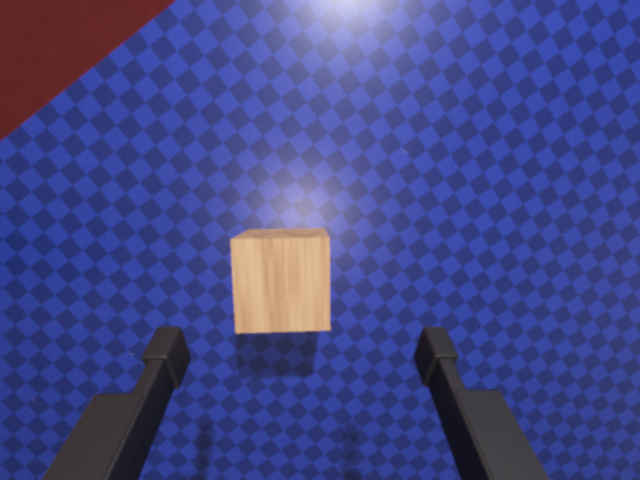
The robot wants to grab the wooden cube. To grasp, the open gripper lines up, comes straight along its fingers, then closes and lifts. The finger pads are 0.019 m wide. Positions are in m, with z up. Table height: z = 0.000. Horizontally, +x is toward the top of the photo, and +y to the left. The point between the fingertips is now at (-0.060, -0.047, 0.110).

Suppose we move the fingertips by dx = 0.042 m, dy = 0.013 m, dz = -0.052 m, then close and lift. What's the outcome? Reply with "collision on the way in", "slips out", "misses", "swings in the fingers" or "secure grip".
secure grip

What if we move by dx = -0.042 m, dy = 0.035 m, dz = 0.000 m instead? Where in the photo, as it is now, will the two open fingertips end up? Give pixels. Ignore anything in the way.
(113, 435) and (338, 431)

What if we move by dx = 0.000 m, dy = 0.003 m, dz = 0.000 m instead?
(179, 343) and (410, 342)

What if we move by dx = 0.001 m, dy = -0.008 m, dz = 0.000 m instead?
(205, 340) and (434, 340)

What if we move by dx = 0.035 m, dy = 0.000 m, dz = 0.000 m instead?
(181, 261) and (421, 264)
